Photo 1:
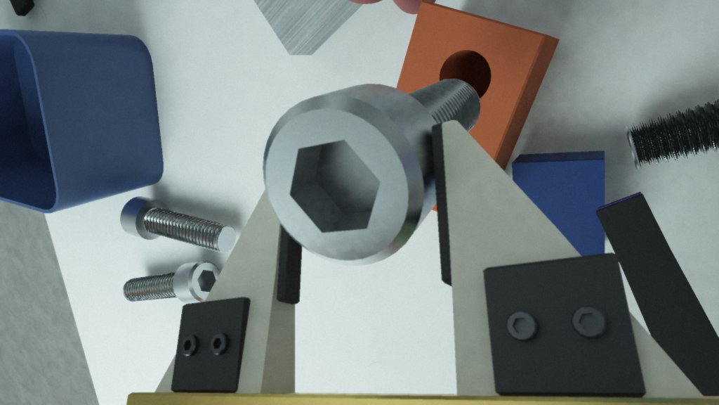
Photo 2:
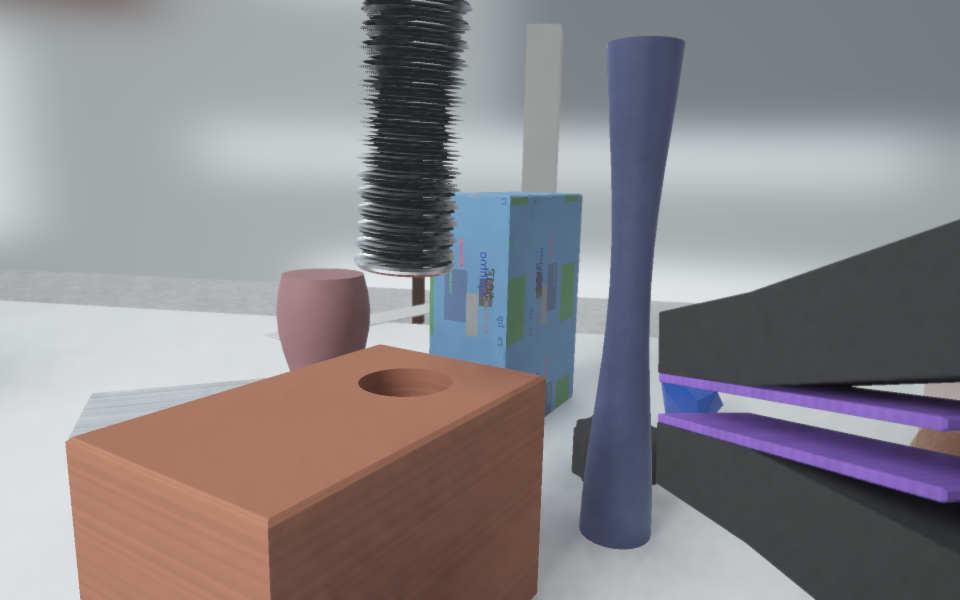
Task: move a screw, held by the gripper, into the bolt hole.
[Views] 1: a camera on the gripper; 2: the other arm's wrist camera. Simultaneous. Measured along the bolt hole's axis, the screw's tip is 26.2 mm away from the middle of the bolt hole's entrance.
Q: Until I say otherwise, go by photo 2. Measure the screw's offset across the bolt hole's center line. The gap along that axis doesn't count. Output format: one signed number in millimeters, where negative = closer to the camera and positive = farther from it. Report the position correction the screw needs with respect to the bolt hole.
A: 10
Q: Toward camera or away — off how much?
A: 10 mm toward the camera.
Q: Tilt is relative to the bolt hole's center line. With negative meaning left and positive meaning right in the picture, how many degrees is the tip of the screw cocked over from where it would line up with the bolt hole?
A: -2°
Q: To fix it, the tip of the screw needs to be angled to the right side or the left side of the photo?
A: It needs to be angled to the right side.
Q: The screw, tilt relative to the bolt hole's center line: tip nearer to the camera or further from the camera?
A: further
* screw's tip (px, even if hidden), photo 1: [452, 107]
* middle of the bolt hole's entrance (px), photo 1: [464, 77]
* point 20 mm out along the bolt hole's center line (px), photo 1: [449, 79]
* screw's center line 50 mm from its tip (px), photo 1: [407, 137]
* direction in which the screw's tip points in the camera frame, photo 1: [0.39, -0.33, 0.86]
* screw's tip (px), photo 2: [404, 266]
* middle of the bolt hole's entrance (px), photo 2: [405, 381]
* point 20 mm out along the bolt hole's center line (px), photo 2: [406, 290]
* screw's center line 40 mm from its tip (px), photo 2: [414, 48]
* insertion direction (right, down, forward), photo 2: [-0.02, 0.98, 0.18]
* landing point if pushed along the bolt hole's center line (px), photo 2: [404, 395]
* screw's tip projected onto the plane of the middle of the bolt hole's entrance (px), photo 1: [471, 101]
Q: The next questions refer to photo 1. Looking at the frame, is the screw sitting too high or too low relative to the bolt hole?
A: Too low
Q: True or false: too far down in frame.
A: True
